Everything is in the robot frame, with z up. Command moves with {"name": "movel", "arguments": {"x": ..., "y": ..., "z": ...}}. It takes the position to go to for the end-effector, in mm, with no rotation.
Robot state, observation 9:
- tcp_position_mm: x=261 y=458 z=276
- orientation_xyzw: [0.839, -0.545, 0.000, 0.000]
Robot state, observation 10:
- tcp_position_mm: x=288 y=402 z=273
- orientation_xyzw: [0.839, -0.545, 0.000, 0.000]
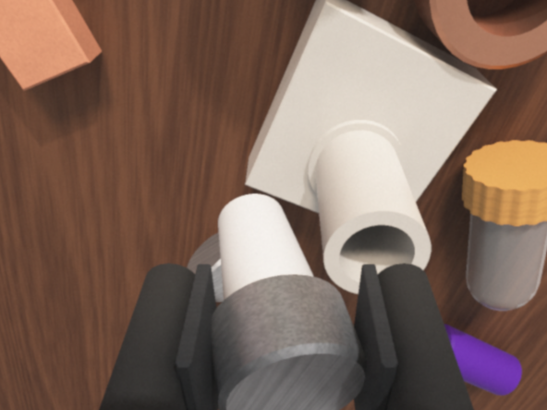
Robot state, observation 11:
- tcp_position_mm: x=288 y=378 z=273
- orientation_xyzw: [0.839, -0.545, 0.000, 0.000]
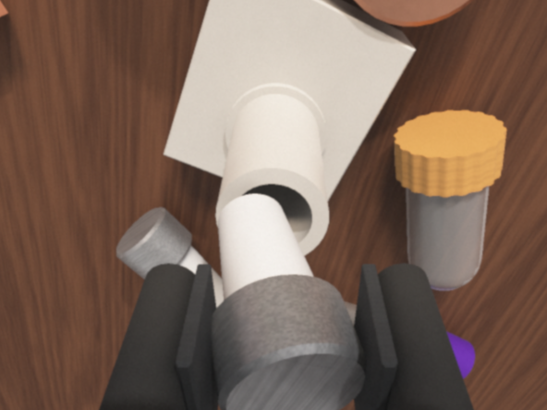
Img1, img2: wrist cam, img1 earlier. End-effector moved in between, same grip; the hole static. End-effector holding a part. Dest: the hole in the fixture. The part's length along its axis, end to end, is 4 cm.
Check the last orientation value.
[0.839, -0.545, 0.000, 0.000]
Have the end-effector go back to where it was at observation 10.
{"name": "movel", "arguments": {"x": 288, "y": 402, "z": 273}}
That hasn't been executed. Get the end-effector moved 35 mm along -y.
{"name": "movel", "arguments": {"x": 288, "y": 343, "z": 273}}
